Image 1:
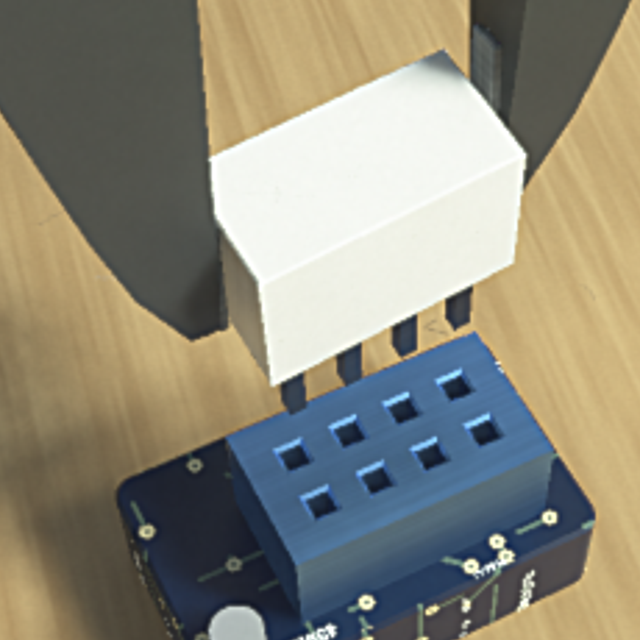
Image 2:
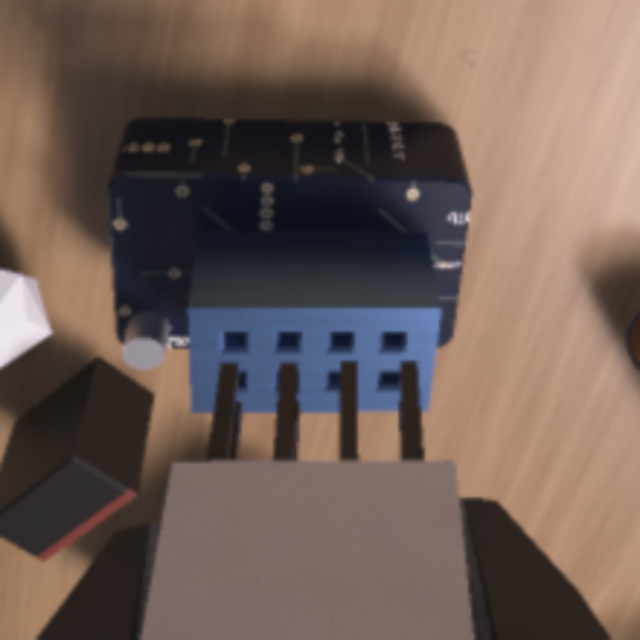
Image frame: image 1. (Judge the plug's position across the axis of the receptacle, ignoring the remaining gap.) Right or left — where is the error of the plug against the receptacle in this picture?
Left

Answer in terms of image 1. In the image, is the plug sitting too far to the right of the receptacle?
No

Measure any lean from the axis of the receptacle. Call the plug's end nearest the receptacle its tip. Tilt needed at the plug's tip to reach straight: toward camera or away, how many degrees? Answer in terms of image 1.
Toward, 5.3°

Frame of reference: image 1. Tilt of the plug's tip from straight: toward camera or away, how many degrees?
Away, 5.3°

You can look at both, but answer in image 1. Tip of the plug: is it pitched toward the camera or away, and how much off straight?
Away, 5.3°

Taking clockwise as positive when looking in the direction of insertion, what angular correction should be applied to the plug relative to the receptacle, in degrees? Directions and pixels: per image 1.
3.5°

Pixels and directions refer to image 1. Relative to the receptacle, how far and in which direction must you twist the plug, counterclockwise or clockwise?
Twist it 3.5° clockwise.

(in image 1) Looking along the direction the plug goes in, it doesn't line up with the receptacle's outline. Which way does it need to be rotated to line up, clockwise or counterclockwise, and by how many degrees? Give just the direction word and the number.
clockwise 3.5

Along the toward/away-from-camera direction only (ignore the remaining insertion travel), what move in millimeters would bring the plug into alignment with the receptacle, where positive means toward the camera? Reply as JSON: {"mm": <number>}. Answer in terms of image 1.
{"mm": 8.2}
